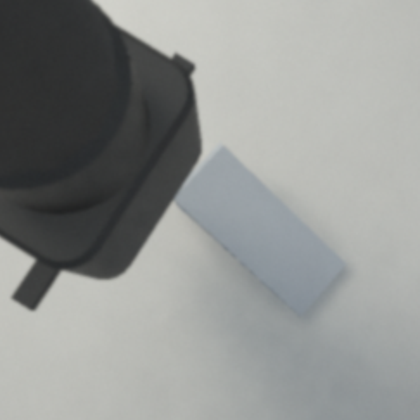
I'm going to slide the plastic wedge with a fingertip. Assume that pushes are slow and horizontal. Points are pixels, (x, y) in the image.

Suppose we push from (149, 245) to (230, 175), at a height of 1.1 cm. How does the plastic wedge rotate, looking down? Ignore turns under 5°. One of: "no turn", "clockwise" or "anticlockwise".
clockwise
